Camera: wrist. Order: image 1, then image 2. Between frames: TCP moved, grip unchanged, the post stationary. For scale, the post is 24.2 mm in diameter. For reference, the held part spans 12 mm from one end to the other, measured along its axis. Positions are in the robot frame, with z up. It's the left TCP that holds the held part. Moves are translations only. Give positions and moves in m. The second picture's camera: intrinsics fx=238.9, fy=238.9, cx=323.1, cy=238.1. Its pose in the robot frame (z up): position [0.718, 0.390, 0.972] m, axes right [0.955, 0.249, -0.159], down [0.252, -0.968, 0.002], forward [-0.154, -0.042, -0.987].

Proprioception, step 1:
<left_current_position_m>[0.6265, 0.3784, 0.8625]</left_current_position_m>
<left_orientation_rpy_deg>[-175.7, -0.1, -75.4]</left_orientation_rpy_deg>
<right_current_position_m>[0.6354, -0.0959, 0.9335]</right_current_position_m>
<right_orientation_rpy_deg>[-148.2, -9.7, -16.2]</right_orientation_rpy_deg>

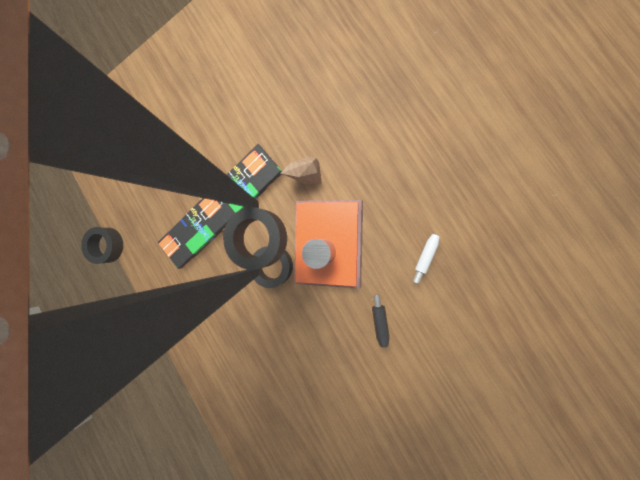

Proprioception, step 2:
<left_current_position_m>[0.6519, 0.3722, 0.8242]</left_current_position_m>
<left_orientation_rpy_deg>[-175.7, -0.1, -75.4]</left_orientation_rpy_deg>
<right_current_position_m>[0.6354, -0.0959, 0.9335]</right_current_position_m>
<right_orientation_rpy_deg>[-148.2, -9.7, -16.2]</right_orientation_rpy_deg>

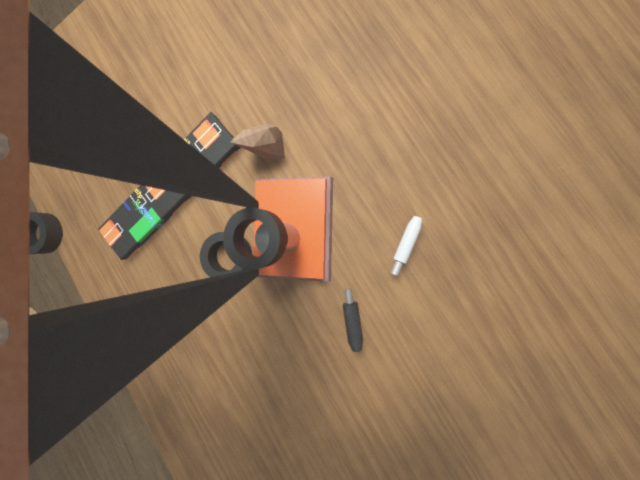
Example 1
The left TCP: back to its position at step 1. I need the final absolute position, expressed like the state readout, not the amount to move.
[0.6265, 0.3784, 0.8625]
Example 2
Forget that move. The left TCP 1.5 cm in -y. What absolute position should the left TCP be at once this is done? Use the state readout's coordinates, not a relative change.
[0.6519, 0.3572, 0.8242]
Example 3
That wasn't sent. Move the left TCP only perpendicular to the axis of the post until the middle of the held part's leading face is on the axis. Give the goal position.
[0.6588, 0.3740, 0.8247]
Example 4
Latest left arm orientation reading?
[-175.7, -0.1, -75.4]
